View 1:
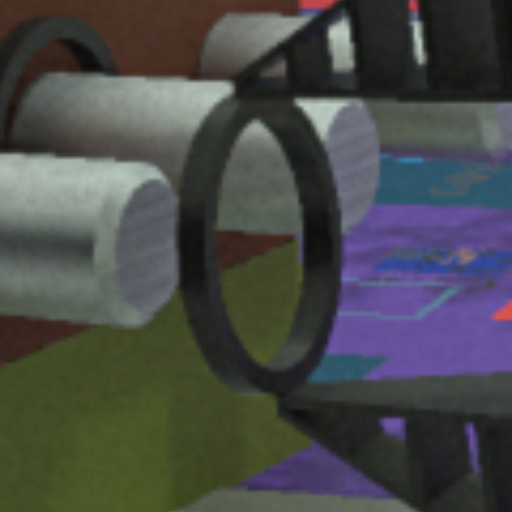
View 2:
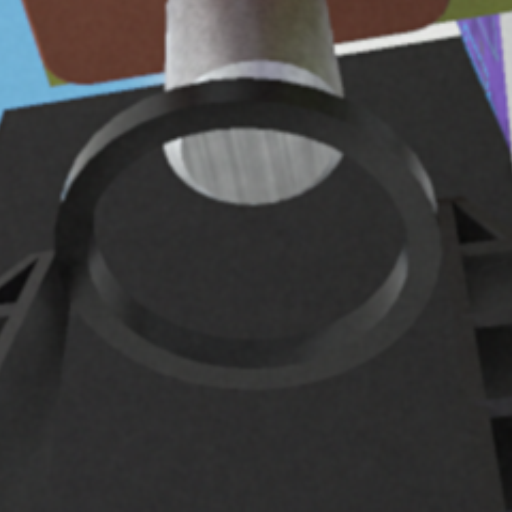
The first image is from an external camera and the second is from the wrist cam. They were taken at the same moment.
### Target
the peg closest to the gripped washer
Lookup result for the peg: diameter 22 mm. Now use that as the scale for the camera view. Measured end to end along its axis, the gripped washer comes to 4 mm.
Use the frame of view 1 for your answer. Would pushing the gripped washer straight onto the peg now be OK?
No. Swing the gripped washer's rear end 5 deg toward the bottom of the picture, pivoting on its leading end. Then guide it straight on.
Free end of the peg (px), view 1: (150, 246)
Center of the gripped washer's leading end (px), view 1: (246, 242)
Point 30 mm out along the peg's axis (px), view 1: (352, 263)
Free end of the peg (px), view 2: (257, 146)
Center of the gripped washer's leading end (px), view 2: (250, 229)
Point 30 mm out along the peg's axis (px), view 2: (272, 355)
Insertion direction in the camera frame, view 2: [-0.10, -0.53, 0.84]
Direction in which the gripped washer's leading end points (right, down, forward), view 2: [-0.01, -0.50, 0.87]
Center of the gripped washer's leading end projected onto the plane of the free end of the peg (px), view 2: (245, 142)
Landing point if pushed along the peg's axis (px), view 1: (153, 235)
